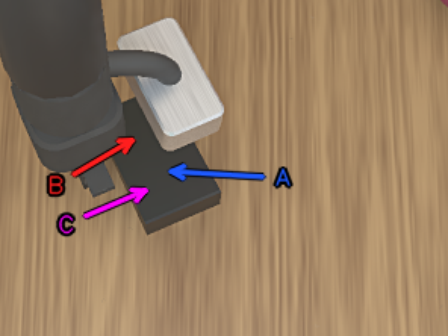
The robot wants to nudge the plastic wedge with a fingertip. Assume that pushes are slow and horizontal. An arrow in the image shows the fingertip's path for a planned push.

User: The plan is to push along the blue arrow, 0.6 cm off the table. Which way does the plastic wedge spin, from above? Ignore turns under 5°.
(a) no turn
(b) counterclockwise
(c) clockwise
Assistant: a
